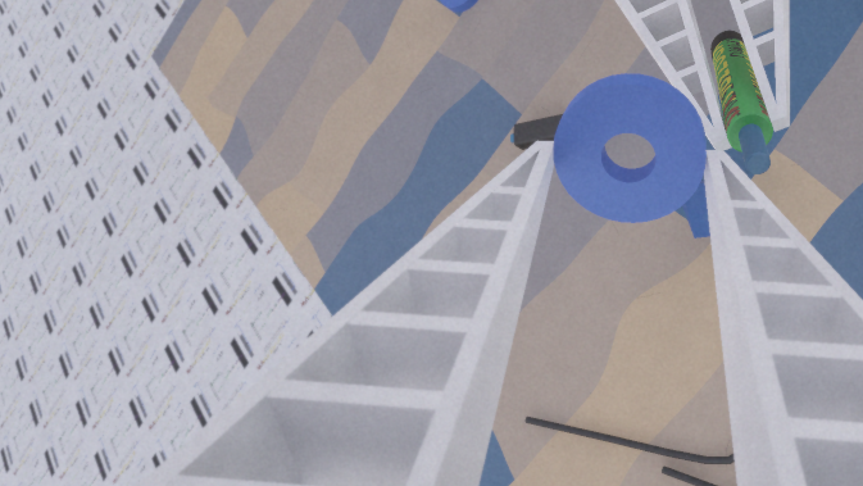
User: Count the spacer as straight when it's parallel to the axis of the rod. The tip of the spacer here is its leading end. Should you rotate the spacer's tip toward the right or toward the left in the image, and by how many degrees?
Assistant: Toward the left, 2°

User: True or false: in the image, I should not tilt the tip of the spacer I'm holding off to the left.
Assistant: False

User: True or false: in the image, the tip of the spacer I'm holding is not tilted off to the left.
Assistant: True

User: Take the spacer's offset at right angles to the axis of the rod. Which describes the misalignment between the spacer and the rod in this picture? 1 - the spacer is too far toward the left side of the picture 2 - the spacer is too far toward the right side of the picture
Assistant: 1

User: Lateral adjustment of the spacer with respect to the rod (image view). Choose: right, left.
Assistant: Right

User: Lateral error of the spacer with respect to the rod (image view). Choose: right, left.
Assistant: Left

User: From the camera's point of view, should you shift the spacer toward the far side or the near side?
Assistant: The far side

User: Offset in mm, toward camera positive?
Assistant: 11.2 mm

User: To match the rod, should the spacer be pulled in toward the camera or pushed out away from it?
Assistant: Pushed out
